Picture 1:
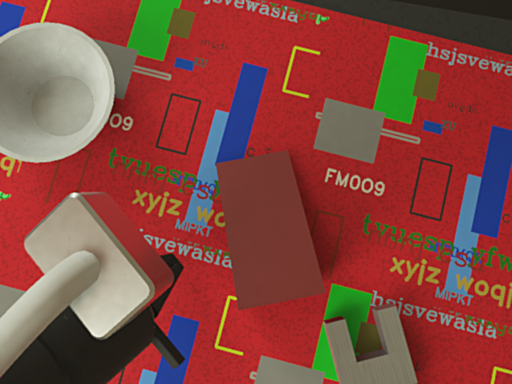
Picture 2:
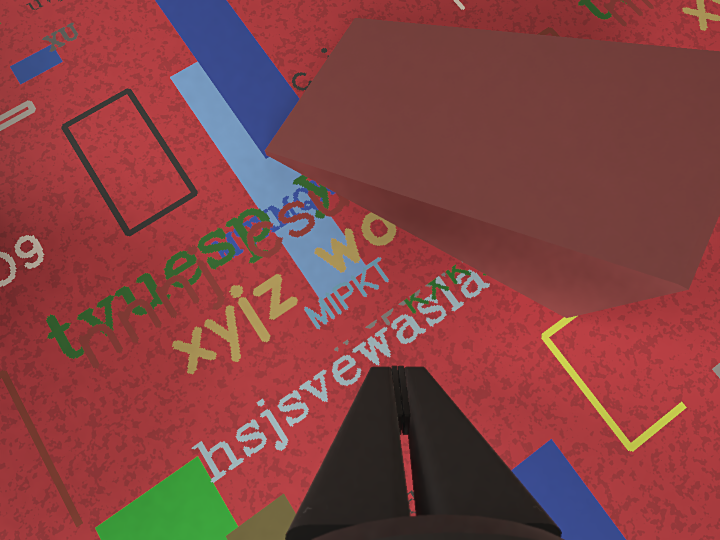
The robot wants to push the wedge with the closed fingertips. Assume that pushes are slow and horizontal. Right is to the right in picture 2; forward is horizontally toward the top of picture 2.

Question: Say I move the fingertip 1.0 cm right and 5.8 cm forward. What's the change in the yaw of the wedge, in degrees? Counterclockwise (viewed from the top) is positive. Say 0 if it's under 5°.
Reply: -16

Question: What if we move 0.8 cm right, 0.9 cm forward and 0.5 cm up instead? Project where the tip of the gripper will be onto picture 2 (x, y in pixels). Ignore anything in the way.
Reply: (430, 338)

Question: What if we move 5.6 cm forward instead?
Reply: (393, 167)

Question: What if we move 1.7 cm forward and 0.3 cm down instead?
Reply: (394, 310)

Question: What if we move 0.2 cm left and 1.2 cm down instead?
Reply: (384, 374)
